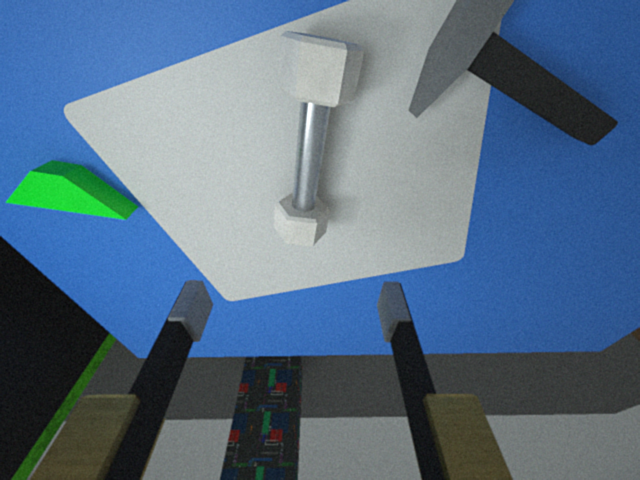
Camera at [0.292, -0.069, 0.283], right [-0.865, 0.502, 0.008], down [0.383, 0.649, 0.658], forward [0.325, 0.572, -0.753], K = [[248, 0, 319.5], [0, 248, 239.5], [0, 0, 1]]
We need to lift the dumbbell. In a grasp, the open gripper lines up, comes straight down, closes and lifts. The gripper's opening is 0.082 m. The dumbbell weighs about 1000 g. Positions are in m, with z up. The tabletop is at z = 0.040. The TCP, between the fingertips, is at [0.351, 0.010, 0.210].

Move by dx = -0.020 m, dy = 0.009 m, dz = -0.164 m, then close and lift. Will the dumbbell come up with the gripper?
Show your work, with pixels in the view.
Open fingertips: [286, 153] and [370, 154]
Their height above the table: 0.006 m
Way in: clear.
The fingers overlap it by 0.031 m from their tips.
Width at the pads: 0.024 m
Once gripped, the pads press on it head-on.
Weight: about 1000 g
Center of mass: [309, 158], 0.003 m horizontally from the middle of where it's gripped
The pads can hold that.
Answer: Yes

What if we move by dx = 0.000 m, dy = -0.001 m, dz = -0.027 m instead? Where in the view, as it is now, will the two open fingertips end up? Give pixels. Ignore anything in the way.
[223, 252] and [369, 253]

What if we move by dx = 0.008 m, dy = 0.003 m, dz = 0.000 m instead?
[200, 300] and [365, 301]

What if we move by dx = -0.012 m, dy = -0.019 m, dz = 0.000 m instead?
[194, 260] and [389, 261]

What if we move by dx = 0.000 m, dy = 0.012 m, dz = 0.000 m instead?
[226, 305] and [387, 305]

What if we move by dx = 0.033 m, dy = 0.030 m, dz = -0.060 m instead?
[233, 263] and [339, 263]

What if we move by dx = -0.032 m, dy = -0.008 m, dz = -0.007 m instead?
[253, 247] and [438, 248]

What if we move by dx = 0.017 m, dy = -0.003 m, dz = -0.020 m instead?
[195, 269] and [342, 270]
